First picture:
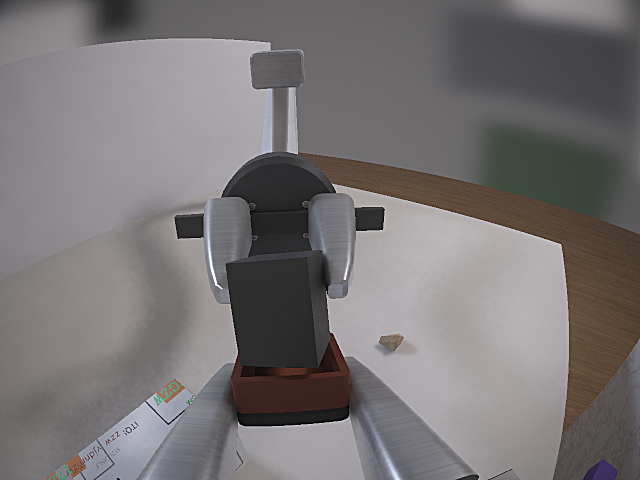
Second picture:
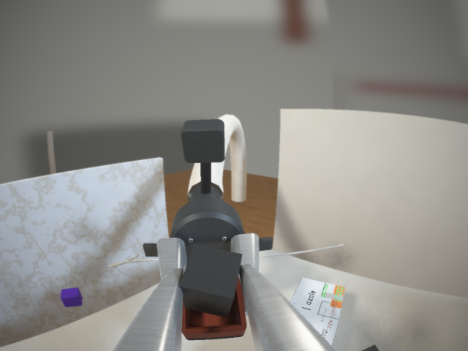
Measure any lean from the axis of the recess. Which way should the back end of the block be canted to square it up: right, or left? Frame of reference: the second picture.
It should be canted left.
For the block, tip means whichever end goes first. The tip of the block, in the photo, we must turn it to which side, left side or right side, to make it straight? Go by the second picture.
right
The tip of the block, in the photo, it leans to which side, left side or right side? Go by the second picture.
left
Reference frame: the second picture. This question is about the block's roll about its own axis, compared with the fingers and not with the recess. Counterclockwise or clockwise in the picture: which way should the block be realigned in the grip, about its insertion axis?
counterclockwise
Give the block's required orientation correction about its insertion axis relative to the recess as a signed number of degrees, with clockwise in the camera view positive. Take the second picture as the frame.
-17°
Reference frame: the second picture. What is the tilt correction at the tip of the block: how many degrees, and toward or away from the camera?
3° toward the camera
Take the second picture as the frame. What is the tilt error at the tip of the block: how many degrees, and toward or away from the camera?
3° away from the camera
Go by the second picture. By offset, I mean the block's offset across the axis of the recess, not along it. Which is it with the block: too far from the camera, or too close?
Too far from the camera, 6.2 mm.
